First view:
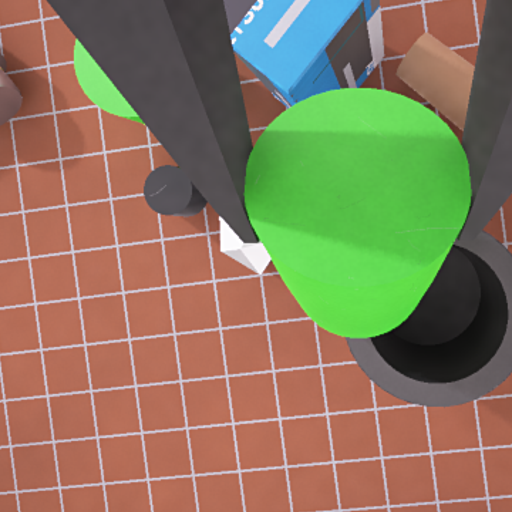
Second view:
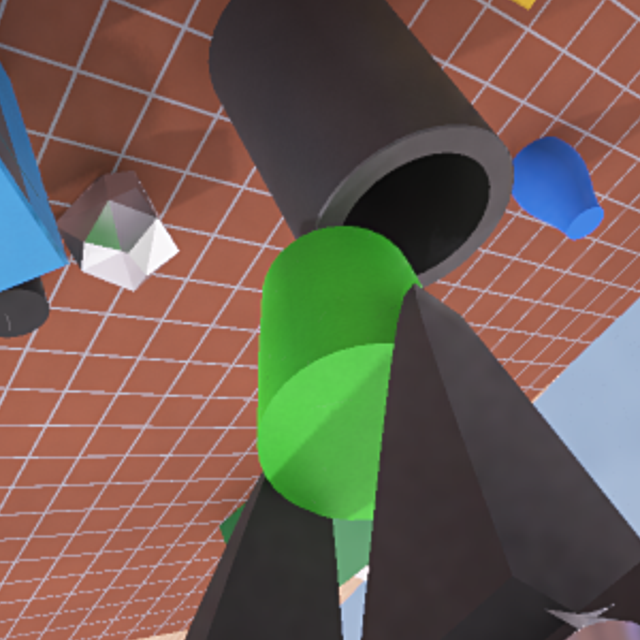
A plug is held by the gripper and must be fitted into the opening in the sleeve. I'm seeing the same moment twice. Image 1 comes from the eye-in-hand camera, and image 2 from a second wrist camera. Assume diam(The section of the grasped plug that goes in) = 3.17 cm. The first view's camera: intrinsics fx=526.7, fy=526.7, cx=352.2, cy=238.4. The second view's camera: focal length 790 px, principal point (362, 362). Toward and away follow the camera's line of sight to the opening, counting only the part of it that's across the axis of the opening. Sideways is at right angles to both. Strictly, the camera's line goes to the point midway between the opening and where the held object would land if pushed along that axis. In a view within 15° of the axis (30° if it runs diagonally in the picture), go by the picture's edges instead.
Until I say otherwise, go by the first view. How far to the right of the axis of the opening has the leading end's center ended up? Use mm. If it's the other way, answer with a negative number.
-17.2

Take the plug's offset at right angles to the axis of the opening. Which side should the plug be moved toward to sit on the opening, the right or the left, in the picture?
right

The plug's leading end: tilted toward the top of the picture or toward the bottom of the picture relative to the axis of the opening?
down

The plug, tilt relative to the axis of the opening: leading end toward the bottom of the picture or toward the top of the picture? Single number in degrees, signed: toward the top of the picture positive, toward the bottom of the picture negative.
-24.5

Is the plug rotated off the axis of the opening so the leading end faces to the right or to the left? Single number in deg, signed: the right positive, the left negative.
-3.9

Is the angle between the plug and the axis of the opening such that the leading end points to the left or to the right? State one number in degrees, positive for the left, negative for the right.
3.9

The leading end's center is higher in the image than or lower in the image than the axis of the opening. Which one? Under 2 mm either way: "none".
higher
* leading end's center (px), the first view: (358, 273)
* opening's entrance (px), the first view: (435, 313)
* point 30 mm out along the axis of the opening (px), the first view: (447, 340)
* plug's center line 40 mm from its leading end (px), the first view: (357, 181)
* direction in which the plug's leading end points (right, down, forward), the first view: [0.01, 0.40, 0.92]
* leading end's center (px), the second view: (338, 295)
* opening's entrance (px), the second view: (415, 222)
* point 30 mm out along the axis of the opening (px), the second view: (493, 338)
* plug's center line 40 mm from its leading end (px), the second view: (372, 434)
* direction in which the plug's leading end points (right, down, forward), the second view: [-0.15, -0.58, 0.80]
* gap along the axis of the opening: 6.1 mm
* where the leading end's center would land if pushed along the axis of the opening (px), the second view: (326, 273)
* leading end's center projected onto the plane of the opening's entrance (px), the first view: (360, 271)
